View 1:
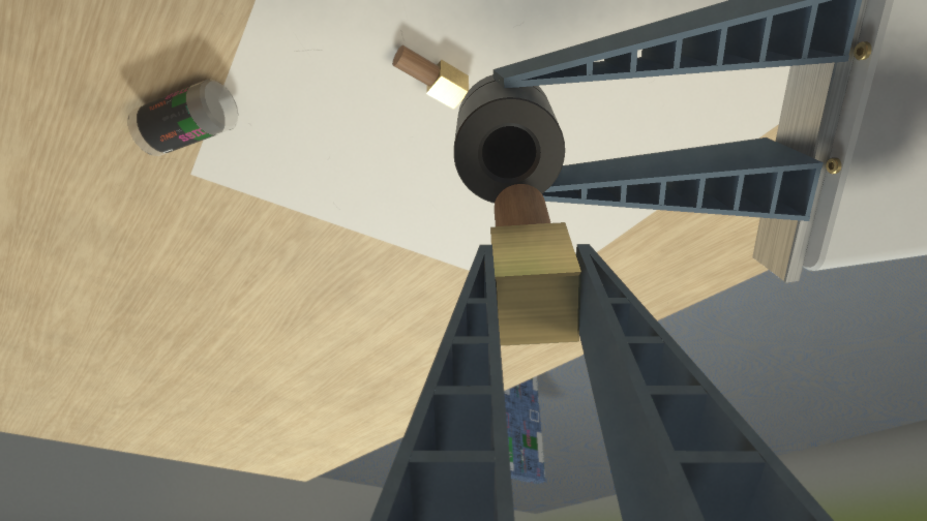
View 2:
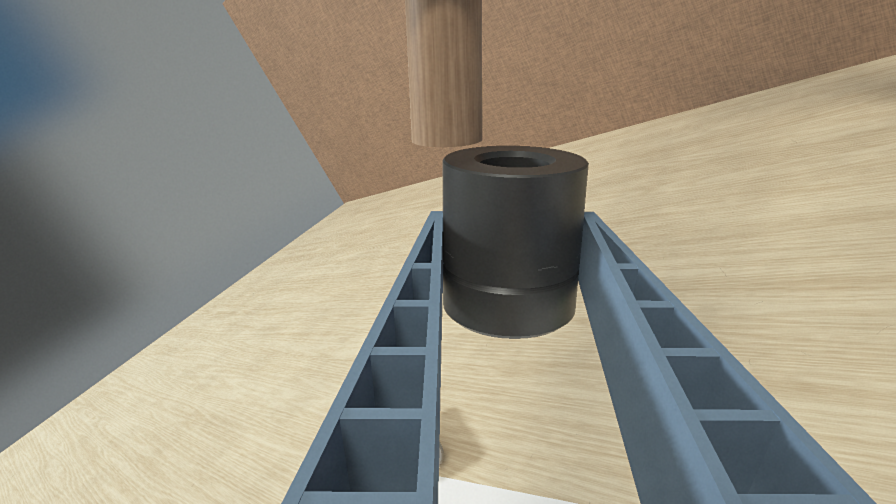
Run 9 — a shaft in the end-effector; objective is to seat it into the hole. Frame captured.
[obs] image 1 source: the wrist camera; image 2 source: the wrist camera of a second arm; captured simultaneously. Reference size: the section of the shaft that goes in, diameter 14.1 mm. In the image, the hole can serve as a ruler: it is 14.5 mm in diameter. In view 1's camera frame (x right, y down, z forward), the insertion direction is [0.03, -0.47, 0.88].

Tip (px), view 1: (519, 208)
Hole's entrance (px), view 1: (509, 154)
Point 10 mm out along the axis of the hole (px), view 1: (510, 166)
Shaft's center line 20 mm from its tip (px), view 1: (525, 242)
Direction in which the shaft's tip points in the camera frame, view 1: [0.01, -0.49, 0.87]
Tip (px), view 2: (447, 140)
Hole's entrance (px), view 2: (514, 158)
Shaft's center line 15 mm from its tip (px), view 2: (445, 60)
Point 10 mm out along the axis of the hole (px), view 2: (516, 108)
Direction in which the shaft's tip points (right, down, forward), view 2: [0.02, 0.93, 0.37]
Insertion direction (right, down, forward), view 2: [0.00, 0.93, 0.36]
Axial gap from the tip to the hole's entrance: 4 mm
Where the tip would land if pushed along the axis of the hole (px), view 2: (447, 161)
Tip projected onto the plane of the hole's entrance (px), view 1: (519, 202)
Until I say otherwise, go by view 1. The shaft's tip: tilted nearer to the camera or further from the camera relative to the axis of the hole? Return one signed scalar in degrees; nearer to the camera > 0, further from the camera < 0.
1
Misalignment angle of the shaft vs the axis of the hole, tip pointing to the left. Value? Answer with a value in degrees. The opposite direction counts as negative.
1
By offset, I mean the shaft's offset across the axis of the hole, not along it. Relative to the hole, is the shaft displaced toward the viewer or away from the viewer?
Away from the viewer
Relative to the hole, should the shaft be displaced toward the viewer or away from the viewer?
Toward the viewer
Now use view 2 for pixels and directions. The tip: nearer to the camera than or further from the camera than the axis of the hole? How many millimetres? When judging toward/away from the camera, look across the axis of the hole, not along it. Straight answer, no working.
3 mm nearer
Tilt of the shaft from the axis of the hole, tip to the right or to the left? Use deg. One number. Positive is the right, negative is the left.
1
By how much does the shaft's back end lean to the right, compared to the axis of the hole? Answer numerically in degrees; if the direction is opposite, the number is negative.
-1
